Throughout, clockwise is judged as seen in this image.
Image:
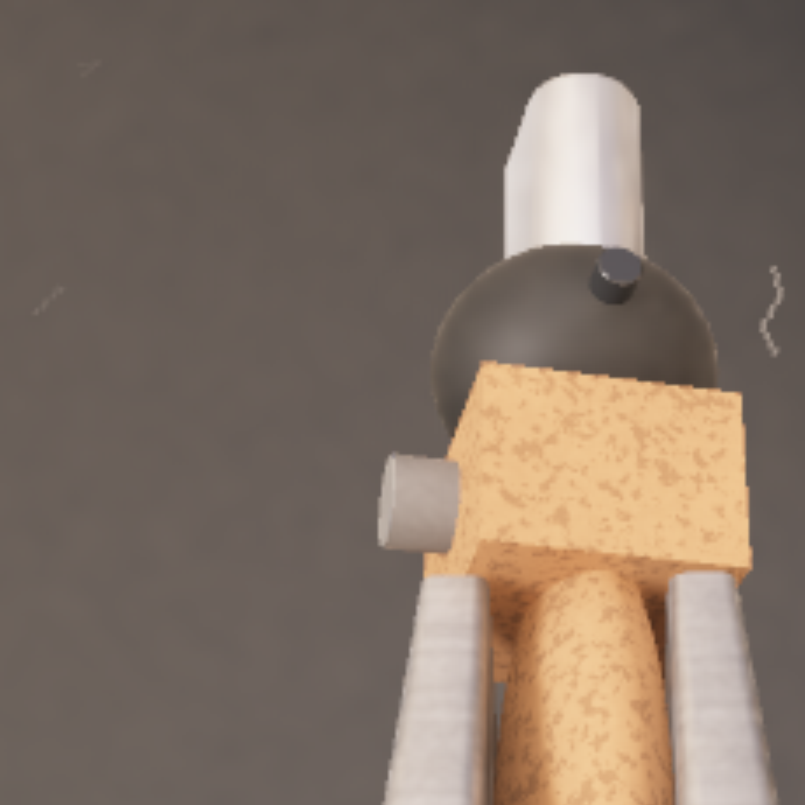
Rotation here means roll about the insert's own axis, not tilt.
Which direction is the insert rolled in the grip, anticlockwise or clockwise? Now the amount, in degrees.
14 deg clockwise
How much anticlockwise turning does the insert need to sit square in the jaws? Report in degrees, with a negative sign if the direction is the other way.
14
